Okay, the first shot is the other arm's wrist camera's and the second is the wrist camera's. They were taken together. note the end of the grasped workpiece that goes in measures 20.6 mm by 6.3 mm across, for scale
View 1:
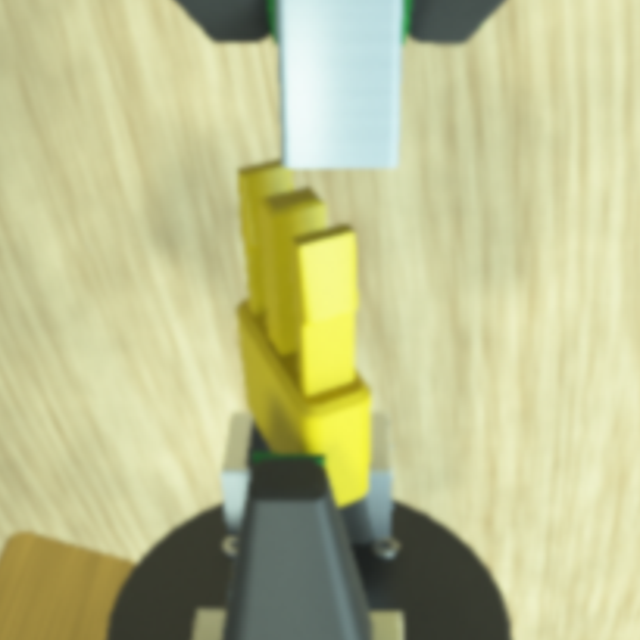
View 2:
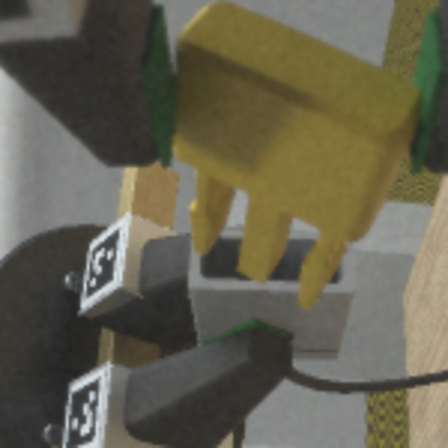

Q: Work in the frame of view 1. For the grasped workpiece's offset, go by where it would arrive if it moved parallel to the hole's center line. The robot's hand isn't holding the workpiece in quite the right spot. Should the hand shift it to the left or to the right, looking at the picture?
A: It should shift it to the right.
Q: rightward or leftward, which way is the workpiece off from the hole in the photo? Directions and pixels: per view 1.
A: leftward
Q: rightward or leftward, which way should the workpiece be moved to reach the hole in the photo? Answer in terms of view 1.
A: rightward
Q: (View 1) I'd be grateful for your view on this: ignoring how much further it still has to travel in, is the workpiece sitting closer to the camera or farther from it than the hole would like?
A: closer
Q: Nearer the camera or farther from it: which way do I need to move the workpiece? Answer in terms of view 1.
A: Farther from it.
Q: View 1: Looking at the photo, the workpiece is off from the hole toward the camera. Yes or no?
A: Yes
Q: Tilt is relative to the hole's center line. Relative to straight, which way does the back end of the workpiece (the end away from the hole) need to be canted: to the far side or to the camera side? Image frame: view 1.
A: Camera side
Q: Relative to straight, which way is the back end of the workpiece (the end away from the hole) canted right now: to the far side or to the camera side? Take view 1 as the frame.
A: Far side
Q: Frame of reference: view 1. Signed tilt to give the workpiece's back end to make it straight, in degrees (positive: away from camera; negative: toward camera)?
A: -5°
